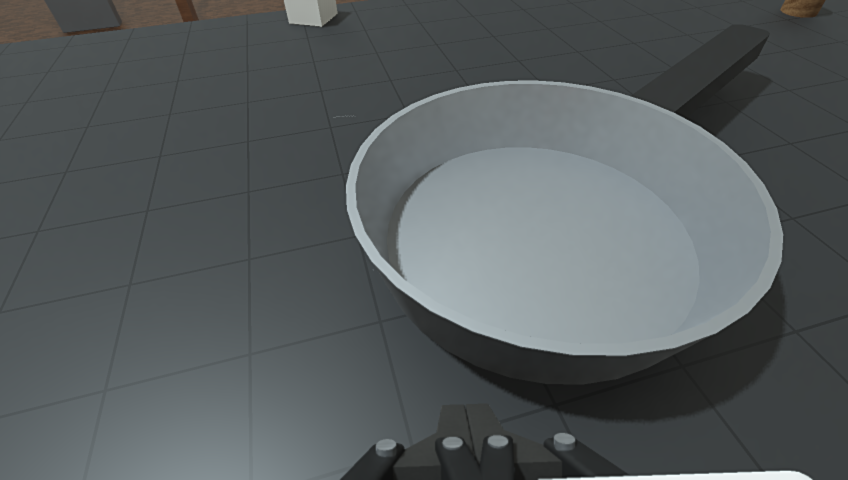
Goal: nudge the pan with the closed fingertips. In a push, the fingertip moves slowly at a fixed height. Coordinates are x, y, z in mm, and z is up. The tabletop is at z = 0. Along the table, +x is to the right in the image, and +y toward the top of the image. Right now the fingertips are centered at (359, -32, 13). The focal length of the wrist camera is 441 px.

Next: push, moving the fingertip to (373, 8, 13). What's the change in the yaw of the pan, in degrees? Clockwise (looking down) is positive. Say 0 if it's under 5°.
0

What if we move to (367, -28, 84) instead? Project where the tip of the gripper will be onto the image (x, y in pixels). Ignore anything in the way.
(526, 231)

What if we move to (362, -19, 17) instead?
(473, 371)
